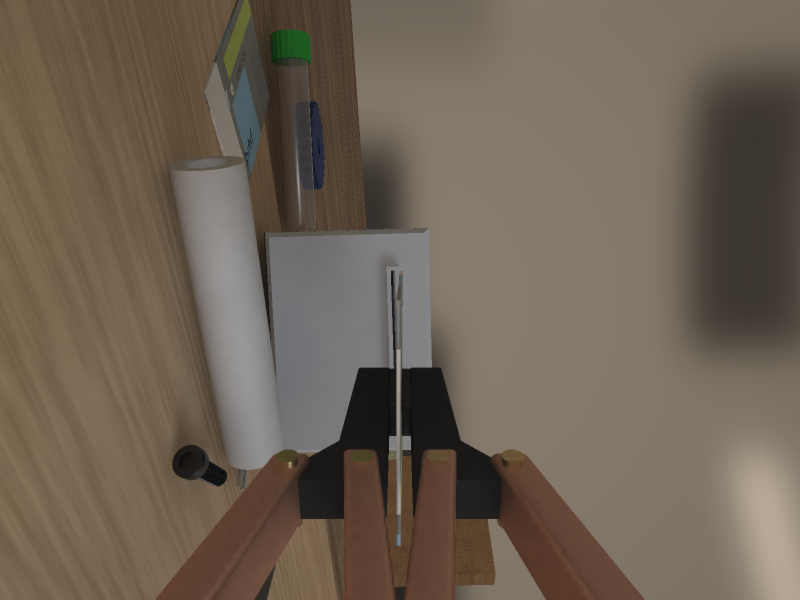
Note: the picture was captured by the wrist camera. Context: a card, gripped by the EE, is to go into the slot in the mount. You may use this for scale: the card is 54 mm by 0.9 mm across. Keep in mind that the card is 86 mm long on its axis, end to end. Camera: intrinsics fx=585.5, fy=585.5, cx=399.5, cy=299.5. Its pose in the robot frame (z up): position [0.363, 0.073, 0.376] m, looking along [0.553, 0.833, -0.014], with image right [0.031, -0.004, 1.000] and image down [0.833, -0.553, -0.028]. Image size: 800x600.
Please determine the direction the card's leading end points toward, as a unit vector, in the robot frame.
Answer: [0.45, 0.89, 0.00]
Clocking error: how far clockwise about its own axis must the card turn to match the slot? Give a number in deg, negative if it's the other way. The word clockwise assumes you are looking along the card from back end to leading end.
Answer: -2
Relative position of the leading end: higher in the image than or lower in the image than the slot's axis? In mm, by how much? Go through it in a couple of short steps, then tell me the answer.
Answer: Leading end at x=401, y=346, slot at x=394, y=337
Gap along the axis ≈ 26.6 mm
Pushed straight in, it lands at x=402, y=333
Its miss has a component of 4.4 px toward the top of the picture
Scale that way ≈ 2.45 px/mm
Offset = 4.4 / 2.45 = 1.8 mm
So: 1.8 mm higher
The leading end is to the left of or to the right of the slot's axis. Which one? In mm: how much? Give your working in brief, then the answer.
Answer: Leading end at x=401, y=346, slot at x=394, y=337
Gap along the axis ≈ 26.6 mm
Pushed straight in, it lands at x=402, y=333
Its miss has a component of 7.8 px to the right
Scale that way ≈ 2.48 px/mm
Offset = 7.8 / 2.48 = 3.1 mm
So: 3.1 mm right
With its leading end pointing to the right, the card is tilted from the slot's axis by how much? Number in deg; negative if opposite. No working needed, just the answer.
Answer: 0
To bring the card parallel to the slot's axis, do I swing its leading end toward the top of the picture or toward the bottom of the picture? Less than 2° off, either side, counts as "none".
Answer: none
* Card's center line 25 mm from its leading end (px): x=401, y=362
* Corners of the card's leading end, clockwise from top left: x=400, y=275, x=402, y=275, x=402, y=415, x=400, y=415
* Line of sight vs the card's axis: 11°
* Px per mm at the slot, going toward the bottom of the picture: 2.4
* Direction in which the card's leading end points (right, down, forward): [0.01, -0.12, 0.99]
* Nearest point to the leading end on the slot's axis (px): x=392, y=351
